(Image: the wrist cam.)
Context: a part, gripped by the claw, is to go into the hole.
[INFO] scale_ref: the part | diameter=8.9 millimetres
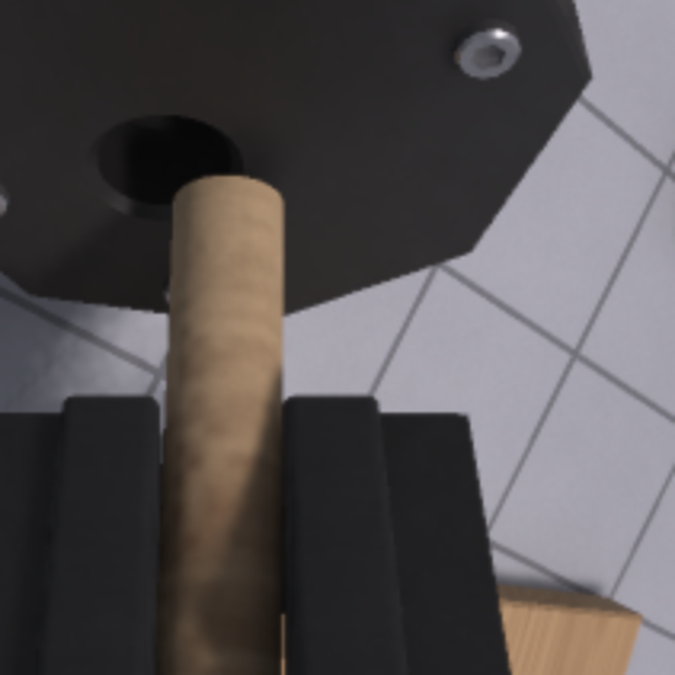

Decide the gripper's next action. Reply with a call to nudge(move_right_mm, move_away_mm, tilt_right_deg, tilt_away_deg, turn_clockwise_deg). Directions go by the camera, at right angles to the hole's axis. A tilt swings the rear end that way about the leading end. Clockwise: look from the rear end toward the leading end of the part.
nudge(-5.1, -2.0, 2, -9, 0)
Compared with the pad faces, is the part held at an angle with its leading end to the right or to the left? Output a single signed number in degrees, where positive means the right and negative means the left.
1.2
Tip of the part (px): (228, 205)
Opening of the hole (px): (164, 170)
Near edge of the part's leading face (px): (228, 175)
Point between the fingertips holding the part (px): (220, 444)
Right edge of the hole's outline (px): (232, 169)
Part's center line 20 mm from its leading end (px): (223, 436)
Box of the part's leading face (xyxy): [173, 175, 283, 232]
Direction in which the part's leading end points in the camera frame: [0.02, -0.91, 0.40]
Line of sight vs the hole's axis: 48.7°
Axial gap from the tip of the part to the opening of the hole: 2.0 mm
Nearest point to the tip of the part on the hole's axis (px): (164, 189)
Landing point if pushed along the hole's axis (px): (227, 186)
